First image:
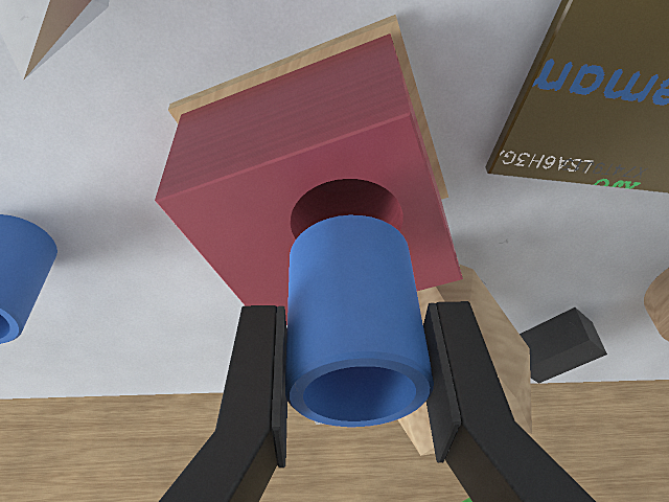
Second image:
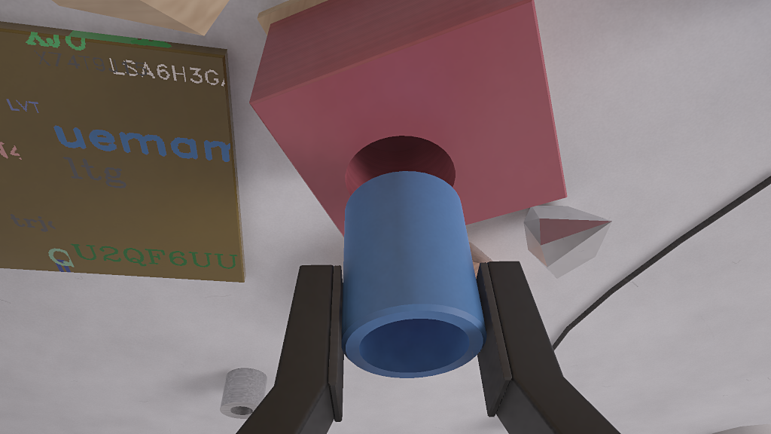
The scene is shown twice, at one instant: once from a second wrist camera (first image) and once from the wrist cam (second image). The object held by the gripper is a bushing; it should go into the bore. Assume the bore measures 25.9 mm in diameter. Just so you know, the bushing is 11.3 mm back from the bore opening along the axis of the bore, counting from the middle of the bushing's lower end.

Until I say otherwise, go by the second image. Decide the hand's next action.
It's lined up and straight, so push it straight in.
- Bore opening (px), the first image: (346, 223)
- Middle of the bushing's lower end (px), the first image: (349, 259)
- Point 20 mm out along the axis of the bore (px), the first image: (352, 290)
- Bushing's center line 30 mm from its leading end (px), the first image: (358, 385)
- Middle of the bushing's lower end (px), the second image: (403, 214)
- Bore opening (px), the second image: (400, 179)
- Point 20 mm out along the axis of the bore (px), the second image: (405, 245)
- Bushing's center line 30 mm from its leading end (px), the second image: (413, 337)
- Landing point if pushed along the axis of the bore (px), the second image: (400, 179)
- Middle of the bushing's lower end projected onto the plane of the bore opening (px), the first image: (346, 223)
